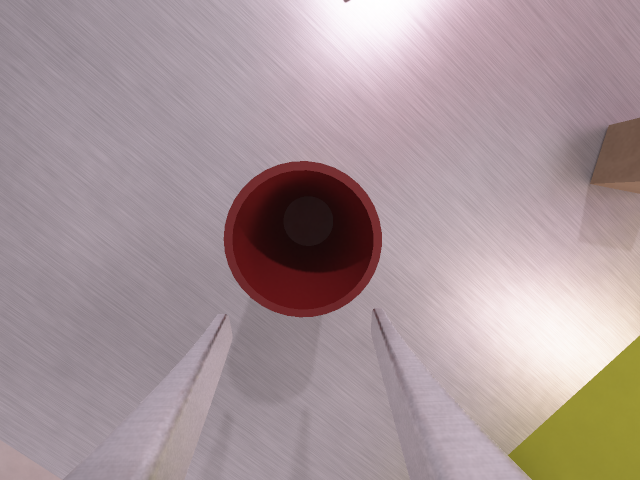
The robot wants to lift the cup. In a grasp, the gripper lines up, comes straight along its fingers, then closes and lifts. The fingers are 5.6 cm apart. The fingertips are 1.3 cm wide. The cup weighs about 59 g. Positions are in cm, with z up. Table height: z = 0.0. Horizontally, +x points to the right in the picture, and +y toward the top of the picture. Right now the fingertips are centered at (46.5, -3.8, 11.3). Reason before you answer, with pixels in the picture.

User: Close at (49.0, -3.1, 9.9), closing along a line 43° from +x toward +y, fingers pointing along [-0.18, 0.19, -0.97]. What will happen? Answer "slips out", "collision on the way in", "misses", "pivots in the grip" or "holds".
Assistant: Open fingertips: (311, 334) and (404, 251)
Their height above the table: 9.9 cm
Way in: clear.
The fingers overlap it by 0.5 cm from their tips.
They meet a corner or a slope.
That's too steep for friction to hold.
Answer: slips out
